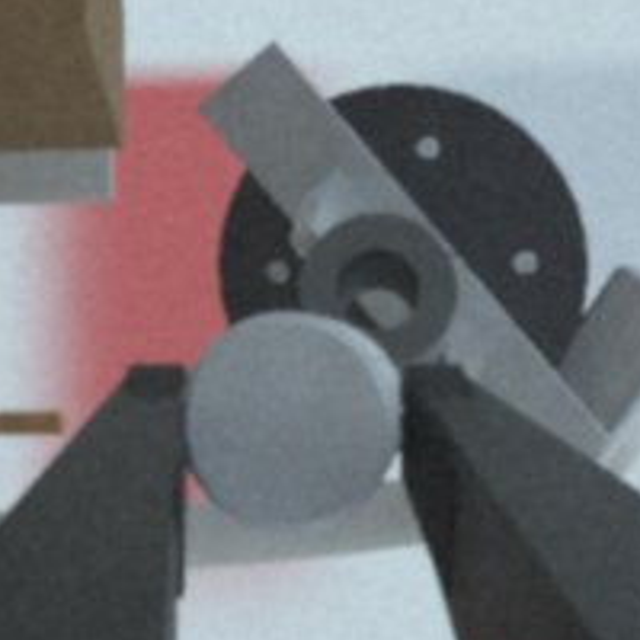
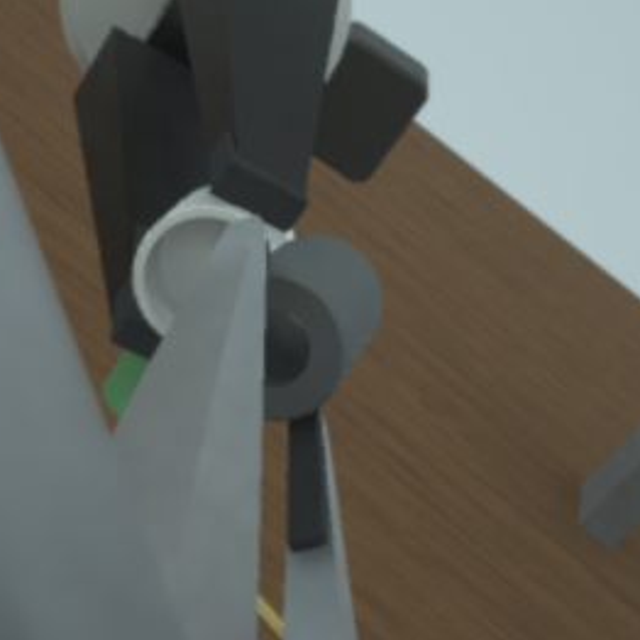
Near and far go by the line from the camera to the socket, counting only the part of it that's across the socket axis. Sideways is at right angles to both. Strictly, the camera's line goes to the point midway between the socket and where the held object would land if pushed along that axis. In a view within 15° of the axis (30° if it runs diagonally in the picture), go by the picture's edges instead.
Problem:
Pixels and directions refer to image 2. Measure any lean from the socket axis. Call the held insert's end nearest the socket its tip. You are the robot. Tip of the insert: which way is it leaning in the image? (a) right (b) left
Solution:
a

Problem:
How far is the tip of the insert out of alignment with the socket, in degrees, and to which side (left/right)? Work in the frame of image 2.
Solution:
8 degrees, right

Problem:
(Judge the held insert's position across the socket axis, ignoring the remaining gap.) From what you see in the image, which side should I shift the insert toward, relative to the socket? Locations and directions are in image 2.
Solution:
The left

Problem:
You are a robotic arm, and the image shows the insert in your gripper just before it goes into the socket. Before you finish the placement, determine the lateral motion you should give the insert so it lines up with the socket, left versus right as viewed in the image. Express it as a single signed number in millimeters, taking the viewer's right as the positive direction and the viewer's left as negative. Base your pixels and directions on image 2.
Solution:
-16.4 mm

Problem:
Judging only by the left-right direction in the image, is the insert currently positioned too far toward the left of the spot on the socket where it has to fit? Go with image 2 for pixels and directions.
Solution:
No
